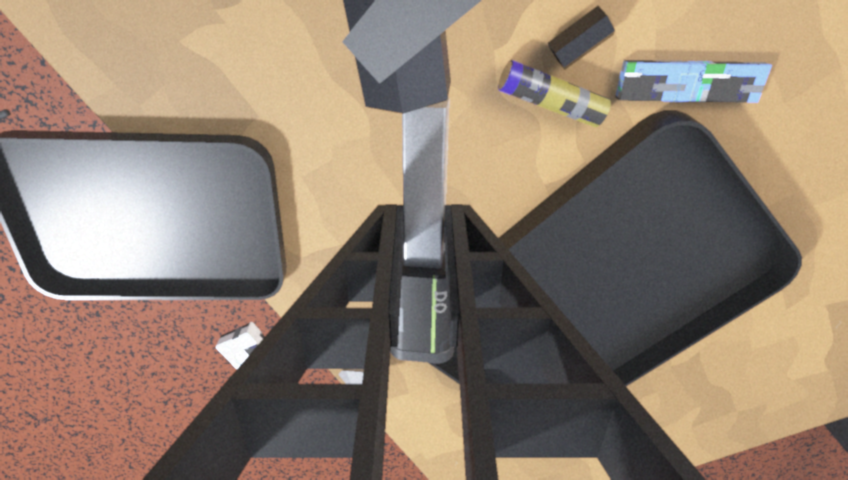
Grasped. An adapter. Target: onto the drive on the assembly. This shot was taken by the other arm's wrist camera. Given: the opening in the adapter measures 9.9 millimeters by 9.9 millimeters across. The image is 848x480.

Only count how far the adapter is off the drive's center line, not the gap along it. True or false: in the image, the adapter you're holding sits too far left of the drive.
True
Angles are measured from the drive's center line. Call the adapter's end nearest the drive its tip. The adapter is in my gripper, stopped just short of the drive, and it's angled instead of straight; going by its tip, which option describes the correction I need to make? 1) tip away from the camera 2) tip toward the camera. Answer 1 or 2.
2
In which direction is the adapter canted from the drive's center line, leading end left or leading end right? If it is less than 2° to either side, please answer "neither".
Right
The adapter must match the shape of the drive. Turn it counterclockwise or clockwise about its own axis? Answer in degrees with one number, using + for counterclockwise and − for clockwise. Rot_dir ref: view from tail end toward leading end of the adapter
0
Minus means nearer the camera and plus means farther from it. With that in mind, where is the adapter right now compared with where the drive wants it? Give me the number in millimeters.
-5 mm
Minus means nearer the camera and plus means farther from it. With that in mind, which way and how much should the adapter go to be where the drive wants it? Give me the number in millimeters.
+5 mm
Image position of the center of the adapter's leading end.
[409, 95]
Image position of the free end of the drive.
[426, 101]
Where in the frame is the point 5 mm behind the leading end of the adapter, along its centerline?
[405, 71]
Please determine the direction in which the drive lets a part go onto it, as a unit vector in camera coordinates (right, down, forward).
[-0.01, 0.87, 0.50]
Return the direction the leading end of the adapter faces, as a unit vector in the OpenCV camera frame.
[0.13, 0.79, 0.59]
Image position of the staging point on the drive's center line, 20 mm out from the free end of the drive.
[427, 0]
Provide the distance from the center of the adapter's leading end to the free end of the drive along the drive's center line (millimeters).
2 mm
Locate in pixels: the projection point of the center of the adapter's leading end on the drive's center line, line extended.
[426, 89]
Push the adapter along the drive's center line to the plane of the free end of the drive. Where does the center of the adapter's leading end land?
[409, 107]
